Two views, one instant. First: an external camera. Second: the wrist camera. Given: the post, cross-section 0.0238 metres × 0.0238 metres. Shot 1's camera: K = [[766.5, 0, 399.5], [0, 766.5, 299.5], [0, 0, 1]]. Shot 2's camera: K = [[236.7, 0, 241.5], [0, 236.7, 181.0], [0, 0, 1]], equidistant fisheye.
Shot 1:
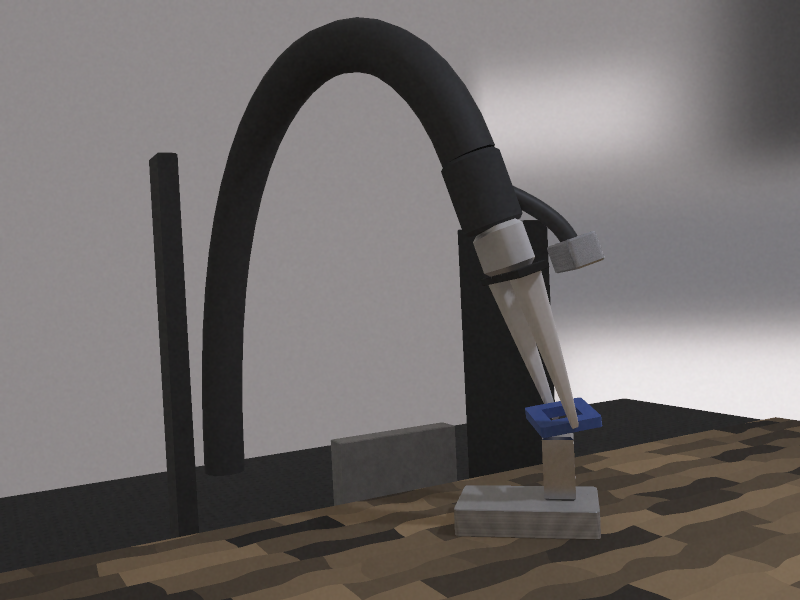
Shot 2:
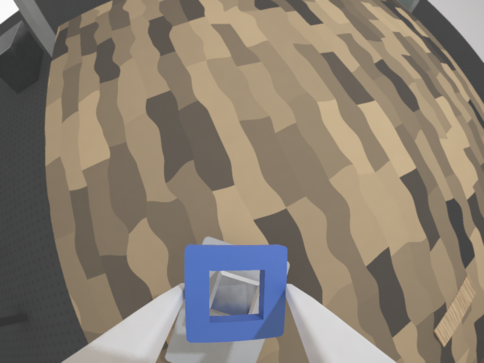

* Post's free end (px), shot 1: (557, 434)
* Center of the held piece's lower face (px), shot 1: (563, 422)
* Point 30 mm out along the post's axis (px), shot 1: (556, 395)
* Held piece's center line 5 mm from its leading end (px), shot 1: (562, 416)
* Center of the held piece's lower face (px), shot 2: (234, 291)
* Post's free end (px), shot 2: (234, 297)
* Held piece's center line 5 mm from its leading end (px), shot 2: (236, 294)
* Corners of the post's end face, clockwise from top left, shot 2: (221, 274), (257, 285), (246, 319), (210, 308)
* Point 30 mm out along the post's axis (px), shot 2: (235, 311)
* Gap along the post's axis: 9.1 mm
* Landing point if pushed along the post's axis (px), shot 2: (233, 289)
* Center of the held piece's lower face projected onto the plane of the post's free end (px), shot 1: (563, 433)
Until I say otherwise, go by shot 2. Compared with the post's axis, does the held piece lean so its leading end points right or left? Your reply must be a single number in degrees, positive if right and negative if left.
-9
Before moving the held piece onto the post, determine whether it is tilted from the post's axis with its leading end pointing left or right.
Left
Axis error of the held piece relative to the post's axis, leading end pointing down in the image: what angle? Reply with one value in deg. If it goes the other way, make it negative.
-7
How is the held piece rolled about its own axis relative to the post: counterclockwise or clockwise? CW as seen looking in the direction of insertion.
Counterclockwise
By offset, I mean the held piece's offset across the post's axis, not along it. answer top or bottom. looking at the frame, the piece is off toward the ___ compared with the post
top
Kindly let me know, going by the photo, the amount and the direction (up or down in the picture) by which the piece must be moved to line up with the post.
Down, 4.7 mm
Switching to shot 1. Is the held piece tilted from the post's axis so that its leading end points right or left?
Right
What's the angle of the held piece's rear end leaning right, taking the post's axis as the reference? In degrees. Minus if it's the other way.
-4
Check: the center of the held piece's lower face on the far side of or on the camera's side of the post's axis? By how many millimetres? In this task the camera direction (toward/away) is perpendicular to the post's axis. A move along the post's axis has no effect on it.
Far side, 1.5 mm
